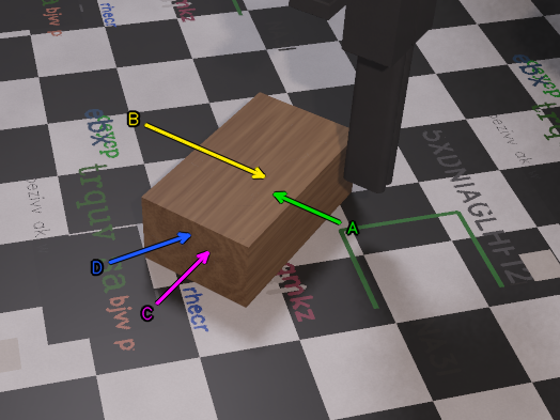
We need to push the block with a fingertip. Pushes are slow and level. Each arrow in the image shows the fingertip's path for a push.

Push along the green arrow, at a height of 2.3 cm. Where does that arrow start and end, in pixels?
From (339, 222) to (275, 194)

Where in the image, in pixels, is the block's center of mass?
(253, 194)

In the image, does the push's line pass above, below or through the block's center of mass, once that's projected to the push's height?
Through it

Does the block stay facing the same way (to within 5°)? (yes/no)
yes
